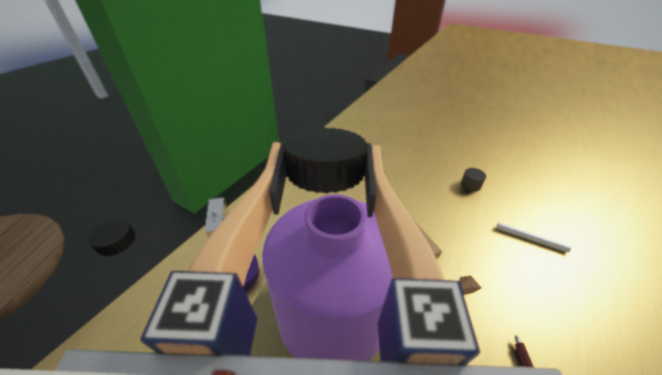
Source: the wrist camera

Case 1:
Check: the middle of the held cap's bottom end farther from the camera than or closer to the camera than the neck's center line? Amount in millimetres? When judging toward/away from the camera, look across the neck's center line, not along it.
Farther, 3 mm
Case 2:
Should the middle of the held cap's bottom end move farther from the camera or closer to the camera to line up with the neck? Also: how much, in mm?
Closer, 3 mm
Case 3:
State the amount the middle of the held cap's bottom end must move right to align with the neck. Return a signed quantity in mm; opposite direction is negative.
5
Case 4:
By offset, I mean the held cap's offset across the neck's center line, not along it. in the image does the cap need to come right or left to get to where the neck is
right
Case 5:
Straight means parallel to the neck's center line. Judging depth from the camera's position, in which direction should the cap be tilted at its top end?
Toward the camera's position
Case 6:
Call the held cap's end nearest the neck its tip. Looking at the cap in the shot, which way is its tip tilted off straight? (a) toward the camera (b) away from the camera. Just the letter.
a
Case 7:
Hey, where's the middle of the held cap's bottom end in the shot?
[325, 171]
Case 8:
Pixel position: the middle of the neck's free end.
[335, 214]
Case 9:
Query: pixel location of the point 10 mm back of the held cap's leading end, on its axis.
[325, 151]
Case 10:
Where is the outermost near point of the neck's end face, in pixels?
[335, 238]
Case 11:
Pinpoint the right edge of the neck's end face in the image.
[365, 215]
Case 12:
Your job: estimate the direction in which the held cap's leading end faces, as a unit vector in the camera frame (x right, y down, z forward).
[-0.01, 0.84, 0.54]
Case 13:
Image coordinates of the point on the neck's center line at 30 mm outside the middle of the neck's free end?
[337, 166]
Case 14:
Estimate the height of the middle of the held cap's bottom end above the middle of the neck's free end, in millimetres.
24 mm
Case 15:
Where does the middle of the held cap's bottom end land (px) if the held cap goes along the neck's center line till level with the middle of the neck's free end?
[325, 209]
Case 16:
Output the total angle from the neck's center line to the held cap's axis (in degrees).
9 deg
